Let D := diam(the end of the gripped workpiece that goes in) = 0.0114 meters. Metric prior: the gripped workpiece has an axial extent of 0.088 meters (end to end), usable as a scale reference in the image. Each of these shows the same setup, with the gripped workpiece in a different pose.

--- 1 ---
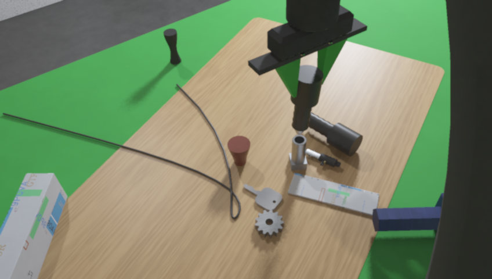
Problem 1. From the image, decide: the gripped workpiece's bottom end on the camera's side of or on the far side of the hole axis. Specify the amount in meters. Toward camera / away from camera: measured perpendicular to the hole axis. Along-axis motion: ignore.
Far side, 0.002 m

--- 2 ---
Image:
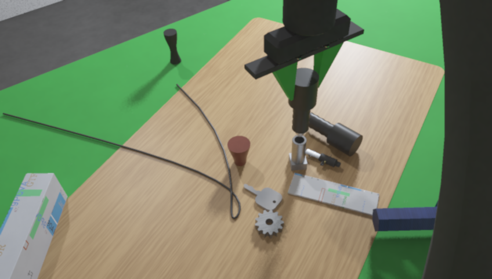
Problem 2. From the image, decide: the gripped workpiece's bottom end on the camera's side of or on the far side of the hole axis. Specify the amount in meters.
0.000 m
